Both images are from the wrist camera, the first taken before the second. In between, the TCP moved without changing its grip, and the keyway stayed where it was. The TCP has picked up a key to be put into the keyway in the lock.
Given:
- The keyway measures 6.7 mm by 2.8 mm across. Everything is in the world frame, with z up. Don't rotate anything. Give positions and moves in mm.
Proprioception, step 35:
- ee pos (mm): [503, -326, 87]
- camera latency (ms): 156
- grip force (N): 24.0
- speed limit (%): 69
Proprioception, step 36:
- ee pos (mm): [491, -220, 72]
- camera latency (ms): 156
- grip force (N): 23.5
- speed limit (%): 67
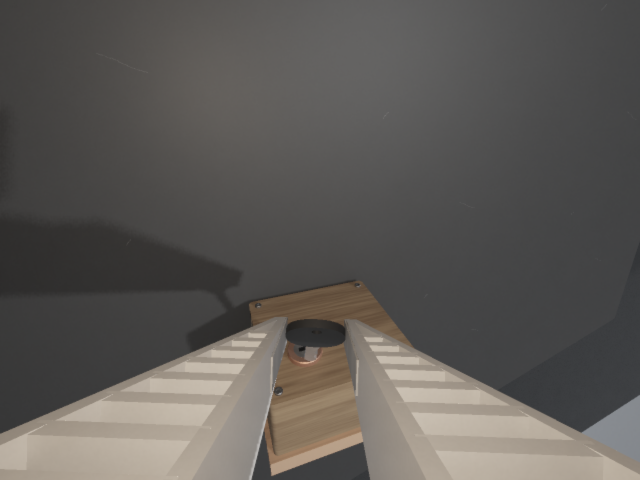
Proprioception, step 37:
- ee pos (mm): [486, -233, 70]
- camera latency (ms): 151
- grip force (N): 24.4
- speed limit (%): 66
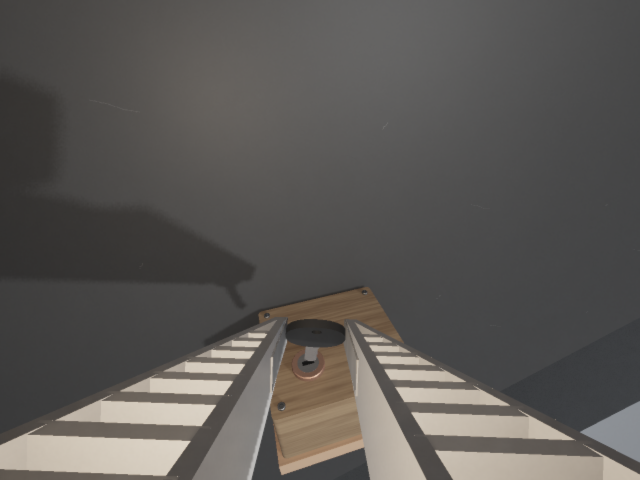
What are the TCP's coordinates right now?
[486, -233, 70]
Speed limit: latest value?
66%
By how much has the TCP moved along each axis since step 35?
[-17, 93, -17]
